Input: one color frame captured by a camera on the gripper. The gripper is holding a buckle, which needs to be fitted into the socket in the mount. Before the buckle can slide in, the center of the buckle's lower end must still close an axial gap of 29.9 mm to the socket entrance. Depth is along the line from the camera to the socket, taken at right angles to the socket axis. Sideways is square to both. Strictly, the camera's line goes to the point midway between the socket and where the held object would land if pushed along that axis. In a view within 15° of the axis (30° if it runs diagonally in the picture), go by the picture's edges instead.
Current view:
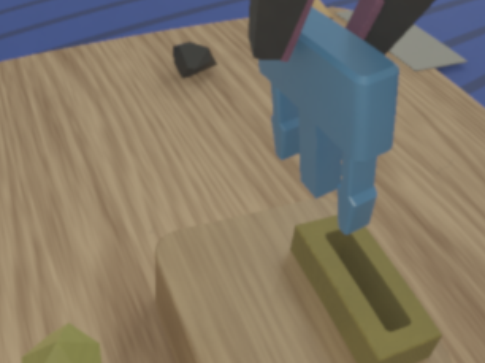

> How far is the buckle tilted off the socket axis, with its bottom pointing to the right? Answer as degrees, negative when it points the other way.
7
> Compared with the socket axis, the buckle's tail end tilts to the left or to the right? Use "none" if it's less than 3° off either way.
Left
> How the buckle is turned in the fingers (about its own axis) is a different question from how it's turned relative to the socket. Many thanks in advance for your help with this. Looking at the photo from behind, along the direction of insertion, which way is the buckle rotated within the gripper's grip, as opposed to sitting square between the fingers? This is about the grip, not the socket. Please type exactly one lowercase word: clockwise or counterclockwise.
counterclockwise
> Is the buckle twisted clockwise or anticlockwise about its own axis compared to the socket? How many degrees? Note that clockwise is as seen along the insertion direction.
4° anticlockwise
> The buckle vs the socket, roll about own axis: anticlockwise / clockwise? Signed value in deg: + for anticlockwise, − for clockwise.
4
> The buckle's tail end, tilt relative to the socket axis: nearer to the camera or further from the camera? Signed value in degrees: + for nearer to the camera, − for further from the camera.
6
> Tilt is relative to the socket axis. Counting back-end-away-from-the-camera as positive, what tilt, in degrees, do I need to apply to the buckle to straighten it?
6 degrees
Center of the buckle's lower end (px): (320, 185)
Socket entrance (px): (366, 276)
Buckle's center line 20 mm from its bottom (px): (320, 118)
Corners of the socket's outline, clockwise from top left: (322, 233), (347, 227), (413, 323), (387, 333)
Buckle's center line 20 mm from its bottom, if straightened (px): (333, 115)
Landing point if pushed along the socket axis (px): (300, 269)
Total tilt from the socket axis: 10°
